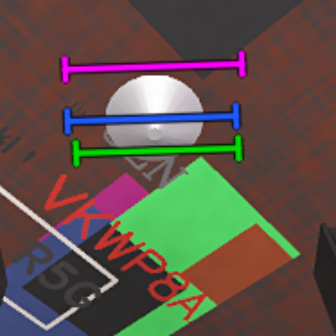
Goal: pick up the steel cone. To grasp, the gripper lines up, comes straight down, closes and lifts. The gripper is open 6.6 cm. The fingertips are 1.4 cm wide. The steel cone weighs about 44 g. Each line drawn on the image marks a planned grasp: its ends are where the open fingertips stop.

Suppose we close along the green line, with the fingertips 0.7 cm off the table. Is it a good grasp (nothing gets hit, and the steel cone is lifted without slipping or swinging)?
No
